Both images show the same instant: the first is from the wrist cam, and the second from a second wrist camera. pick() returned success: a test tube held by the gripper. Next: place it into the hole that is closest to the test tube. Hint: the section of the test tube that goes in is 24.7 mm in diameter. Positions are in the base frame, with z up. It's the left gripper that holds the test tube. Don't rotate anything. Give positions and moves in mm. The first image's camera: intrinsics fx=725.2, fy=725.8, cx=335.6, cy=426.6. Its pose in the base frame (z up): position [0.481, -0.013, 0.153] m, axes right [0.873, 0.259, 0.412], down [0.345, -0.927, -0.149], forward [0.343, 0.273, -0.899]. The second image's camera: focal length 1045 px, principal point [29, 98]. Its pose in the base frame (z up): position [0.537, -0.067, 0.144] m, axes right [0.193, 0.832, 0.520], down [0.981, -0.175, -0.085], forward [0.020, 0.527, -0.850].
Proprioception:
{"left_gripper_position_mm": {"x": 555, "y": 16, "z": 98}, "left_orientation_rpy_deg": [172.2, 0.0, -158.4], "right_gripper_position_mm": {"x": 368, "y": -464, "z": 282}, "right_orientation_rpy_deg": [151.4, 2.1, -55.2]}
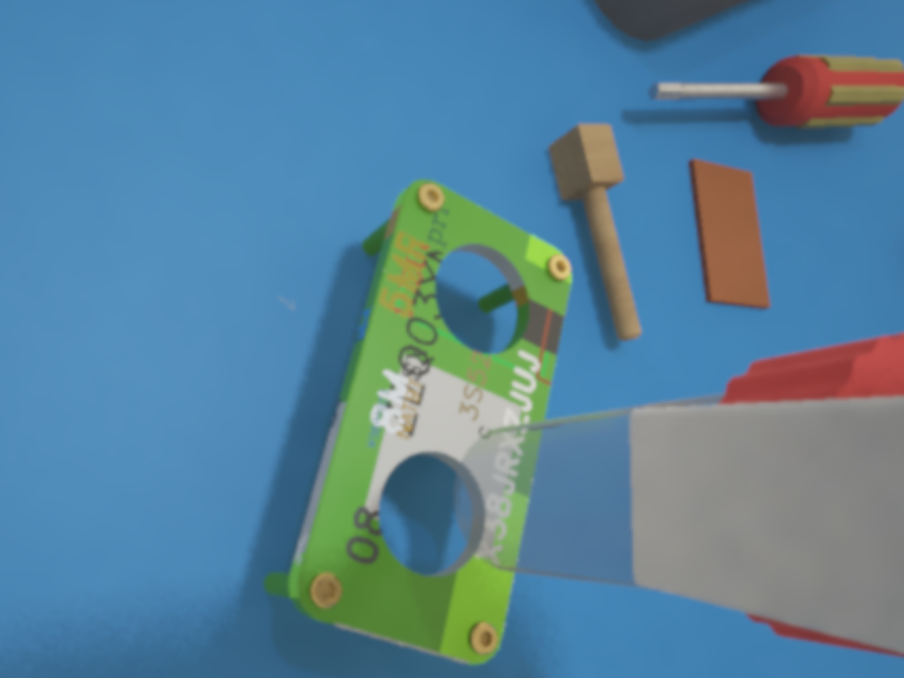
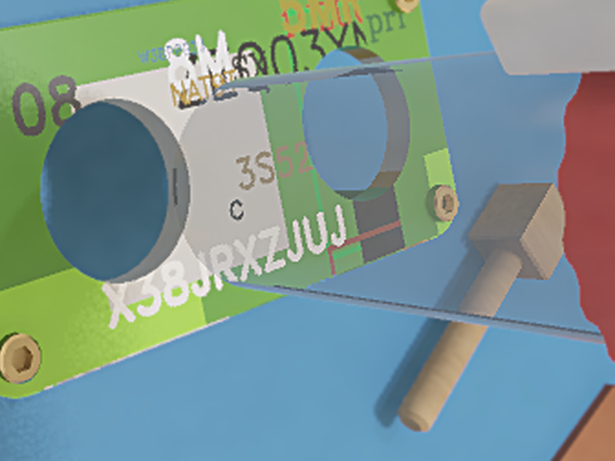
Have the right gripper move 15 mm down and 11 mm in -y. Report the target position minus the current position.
{"x": 0, "y": -11, "z": -15}
